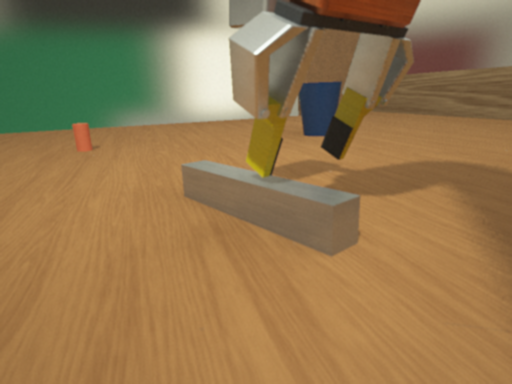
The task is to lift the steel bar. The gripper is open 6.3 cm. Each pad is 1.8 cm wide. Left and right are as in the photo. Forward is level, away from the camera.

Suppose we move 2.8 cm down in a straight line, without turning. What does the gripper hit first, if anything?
The steel bar
